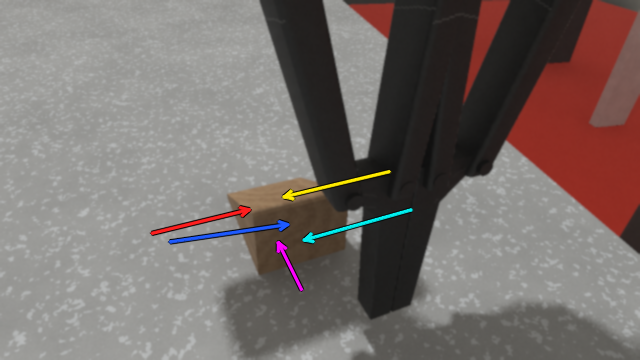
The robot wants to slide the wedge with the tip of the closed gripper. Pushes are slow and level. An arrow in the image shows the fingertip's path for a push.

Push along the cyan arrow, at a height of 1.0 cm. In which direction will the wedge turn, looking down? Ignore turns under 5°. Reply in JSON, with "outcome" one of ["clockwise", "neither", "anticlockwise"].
{"outcome": "clockwise"}
